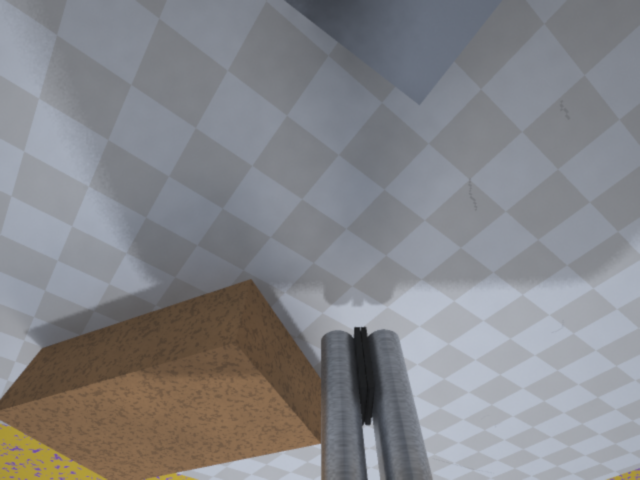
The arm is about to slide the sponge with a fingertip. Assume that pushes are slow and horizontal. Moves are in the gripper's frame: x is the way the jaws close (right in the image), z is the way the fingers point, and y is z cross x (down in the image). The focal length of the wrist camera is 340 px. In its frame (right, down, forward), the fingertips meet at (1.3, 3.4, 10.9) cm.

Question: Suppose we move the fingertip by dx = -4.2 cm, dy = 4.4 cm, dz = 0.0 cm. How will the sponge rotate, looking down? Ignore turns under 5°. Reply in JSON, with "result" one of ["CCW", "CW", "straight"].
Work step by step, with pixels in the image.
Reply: The push goes from (359, 345) to (248, 418).
In the image, it goes mostly left.
The center of mass is at (176, 394). Projected to the push's height, it's at (170, 407).
The push's line passes below the center of mass.
Pushing left, below the center of mass, turns it clockwise.
Answer: {"result": "CW"}
